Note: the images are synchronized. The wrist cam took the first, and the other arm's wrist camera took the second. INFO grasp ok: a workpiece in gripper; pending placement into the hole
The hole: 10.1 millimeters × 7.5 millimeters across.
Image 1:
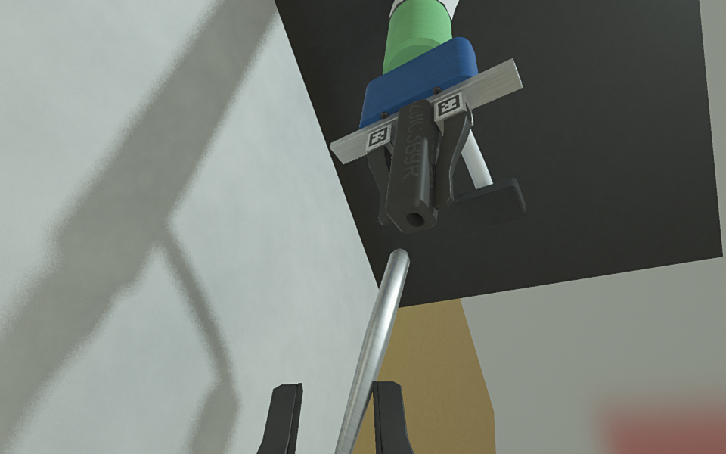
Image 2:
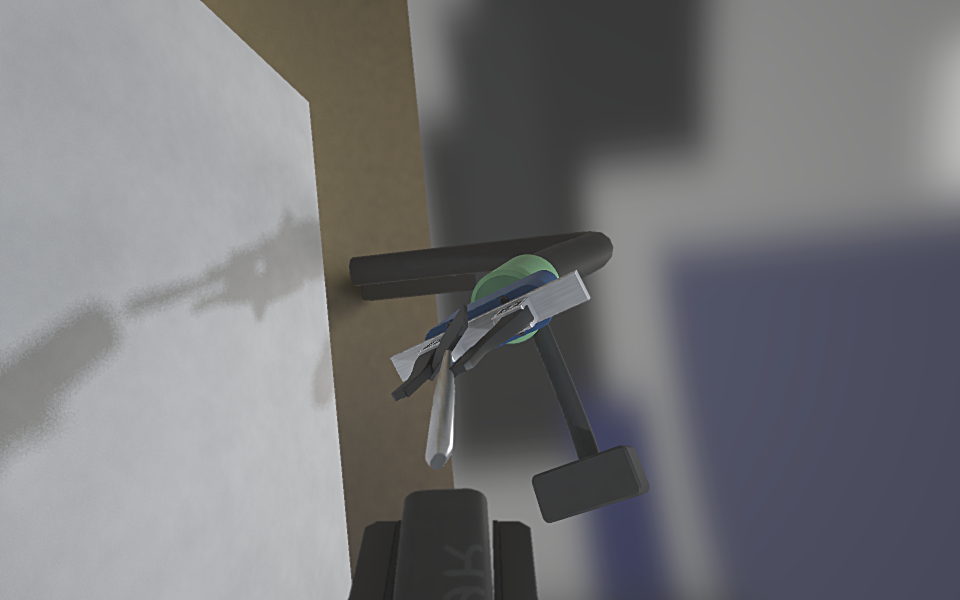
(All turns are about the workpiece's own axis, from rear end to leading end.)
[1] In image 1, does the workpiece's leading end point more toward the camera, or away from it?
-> away
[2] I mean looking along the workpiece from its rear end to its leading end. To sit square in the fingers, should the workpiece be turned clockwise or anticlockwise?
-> anticlockwise
